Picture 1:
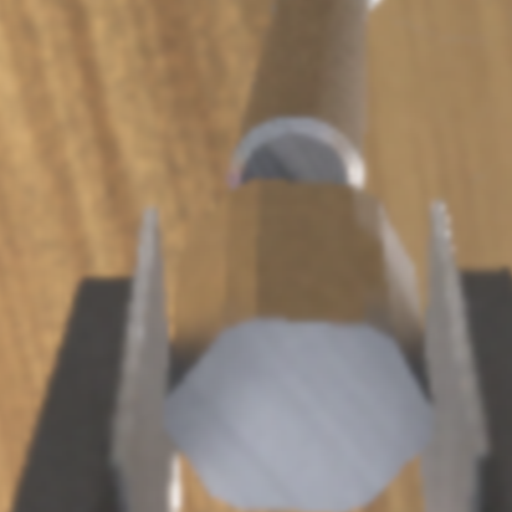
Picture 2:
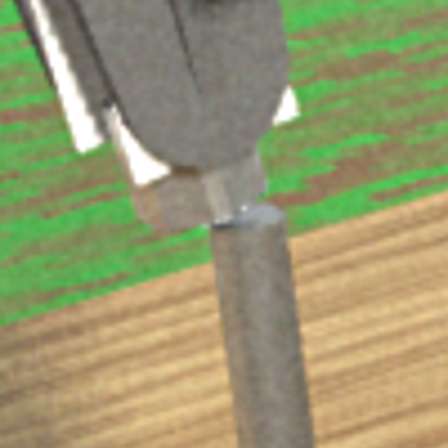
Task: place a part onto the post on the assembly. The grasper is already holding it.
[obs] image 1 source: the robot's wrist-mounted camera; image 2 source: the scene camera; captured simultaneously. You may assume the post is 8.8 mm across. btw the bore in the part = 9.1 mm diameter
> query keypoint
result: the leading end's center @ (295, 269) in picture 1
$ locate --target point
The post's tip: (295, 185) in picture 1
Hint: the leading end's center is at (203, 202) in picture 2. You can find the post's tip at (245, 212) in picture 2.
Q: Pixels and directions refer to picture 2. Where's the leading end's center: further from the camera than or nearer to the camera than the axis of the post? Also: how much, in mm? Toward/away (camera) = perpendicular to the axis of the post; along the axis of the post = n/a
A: nearer, 2.0 mm

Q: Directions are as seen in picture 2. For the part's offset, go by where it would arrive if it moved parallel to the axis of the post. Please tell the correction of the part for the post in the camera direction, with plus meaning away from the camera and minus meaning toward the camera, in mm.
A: +2.0 mm

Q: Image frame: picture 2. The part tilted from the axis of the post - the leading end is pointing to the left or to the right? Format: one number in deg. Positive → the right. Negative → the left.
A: 9

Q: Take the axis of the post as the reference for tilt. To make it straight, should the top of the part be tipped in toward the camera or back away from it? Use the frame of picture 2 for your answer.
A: It should be tipped 8 degrees back away from the camera.

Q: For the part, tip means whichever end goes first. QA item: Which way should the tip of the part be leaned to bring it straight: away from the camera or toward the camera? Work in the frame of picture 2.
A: The tip should be leaned 8° toward the camera.
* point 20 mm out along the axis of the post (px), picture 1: (274, 332)
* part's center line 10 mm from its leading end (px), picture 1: (298, 371)
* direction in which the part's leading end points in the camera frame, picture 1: [-0.02, -0.52, 0.85]
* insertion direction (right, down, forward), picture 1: [0.05, -0.36, 0.93]
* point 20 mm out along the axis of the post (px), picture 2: (221, 38)
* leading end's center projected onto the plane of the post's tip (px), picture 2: (205, 222)
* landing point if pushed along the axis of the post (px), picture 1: (297, 254)

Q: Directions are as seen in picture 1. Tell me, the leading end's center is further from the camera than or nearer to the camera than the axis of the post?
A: further
